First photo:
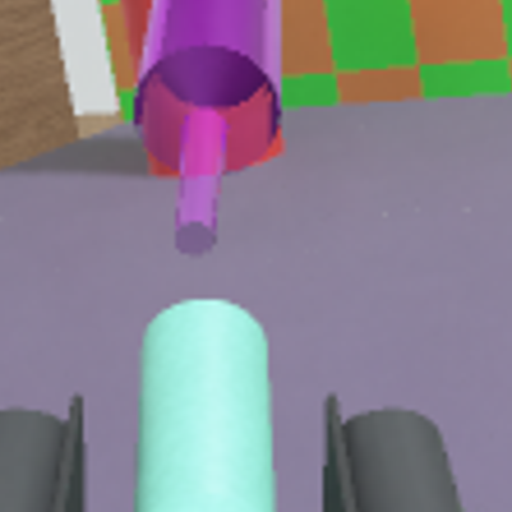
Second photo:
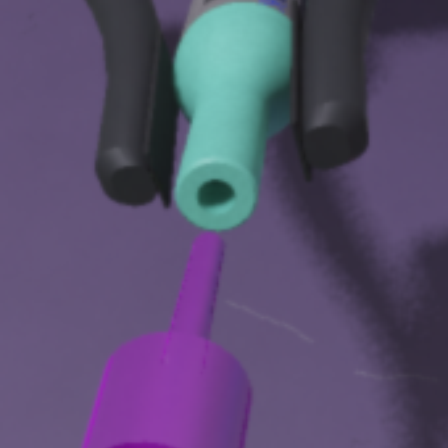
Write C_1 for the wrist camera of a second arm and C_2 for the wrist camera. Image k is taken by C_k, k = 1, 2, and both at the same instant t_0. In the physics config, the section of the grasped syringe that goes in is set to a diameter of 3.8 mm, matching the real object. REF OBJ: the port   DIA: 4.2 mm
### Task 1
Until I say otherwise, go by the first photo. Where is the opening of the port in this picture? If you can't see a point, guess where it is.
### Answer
(204, 345)

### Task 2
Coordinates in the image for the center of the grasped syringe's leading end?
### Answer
(194, 238)

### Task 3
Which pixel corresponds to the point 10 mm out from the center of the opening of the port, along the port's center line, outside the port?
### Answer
(204, 262)

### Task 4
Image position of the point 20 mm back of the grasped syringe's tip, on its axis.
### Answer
(206, 119)

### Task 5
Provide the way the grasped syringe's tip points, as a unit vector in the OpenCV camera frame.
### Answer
[-0.05, 0.55, -0.84]

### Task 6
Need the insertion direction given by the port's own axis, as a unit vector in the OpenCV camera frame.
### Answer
[0.00, 0.60, -0.80]

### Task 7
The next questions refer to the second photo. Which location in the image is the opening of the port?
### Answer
(216, 196)

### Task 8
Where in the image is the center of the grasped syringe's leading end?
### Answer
(209, 245)

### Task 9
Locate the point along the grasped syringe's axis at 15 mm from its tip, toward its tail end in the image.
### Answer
(187, 343)

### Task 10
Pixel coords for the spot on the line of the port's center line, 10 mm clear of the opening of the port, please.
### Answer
(206, 246)

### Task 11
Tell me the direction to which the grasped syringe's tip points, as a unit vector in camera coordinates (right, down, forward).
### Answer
[0.21, -0.70, 0.68]

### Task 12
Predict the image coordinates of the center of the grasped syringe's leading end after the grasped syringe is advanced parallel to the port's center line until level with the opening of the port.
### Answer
(220, 187)

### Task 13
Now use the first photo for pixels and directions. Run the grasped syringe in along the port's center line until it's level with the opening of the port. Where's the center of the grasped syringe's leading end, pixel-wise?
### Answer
(193, 334)

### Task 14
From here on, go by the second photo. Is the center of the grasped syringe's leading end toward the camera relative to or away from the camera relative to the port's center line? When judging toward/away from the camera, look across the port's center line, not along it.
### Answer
toward

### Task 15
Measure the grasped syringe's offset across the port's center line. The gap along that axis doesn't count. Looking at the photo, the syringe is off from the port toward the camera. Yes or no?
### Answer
Yes

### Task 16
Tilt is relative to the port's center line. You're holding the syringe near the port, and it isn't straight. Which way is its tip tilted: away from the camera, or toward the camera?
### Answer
toward

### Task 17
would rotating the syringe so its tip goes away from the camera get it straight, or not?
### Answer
yes

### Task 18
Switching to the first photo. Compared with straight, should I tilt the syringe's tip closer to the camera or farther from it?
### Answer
Farther from the camera.

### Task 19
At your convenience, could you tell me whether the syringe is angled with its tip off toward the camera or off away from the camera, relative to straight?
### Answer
Toward

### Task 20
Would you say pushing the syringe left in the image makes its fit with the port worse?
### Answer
Yes

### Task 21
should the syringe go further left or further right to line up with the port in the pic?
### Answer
further right
